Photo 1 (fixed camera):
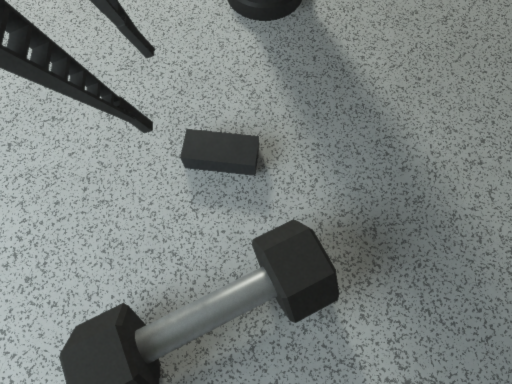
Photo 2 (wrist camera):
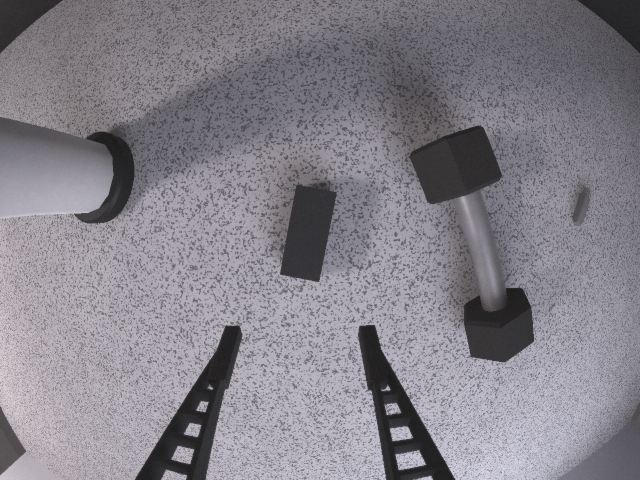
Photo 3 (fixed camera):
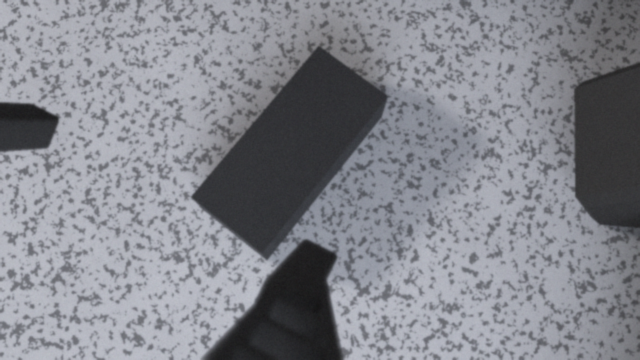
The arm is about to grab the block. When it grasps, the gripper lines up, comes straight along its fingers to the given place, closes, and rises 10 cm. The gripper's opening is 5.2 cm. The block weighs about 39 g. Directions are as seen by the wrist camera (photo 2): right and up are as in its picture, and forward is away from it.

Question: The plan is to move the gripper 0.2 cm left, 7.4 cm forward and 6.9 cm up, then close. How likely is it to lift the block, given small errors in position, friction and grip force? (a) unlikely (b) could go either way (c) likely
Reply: a
